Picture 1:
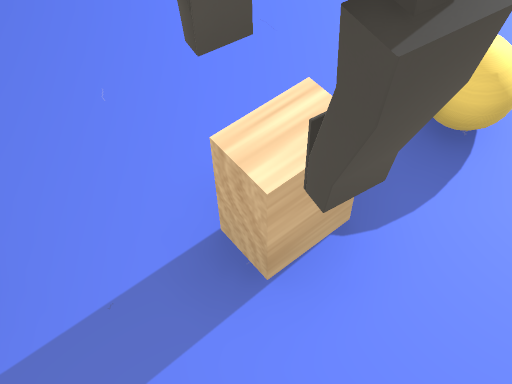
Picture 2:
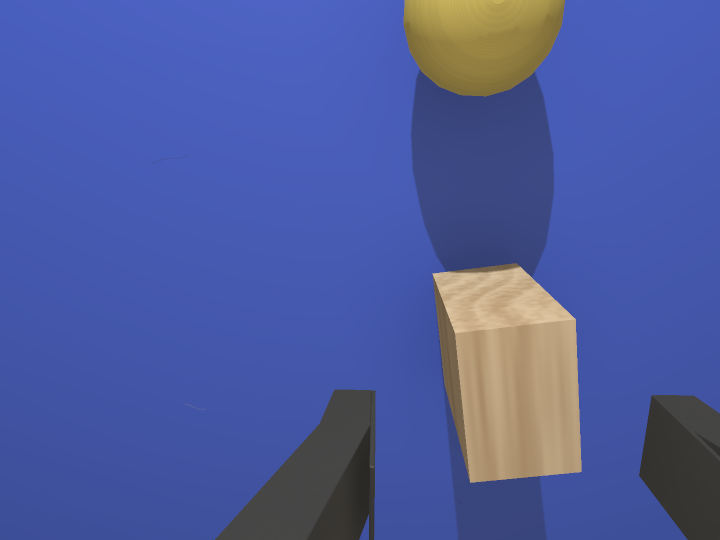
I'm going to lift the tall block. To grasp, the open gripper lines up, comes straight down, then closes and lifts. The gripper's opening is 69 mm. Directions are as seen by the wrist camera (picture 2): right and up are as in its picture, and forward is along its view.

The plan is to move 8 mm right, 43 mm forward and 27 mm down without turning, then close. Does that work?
No.
